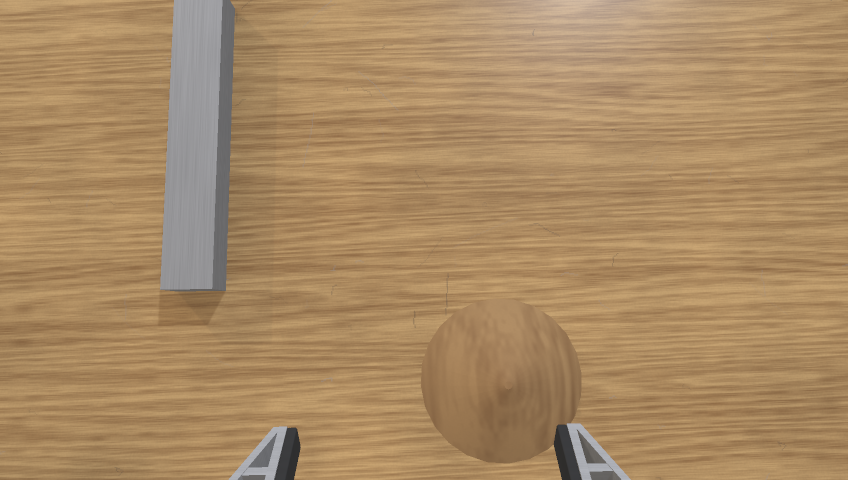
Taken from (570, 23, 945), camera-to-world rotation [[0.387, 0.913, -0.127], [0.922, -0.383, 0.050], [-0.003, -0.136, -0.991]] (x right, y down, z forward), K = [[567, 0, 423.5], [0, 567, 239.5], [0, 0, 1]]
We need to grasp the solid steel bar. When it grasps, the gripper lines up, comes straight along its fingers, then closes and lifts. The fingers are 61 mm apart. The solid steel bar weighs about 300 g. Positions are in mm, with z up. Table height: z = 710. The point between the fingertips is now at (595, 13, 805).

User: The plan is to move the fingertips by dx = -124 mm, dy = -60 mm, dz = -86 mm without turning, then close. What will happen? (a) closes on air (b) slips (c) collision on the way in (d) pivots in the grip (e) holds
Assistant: e
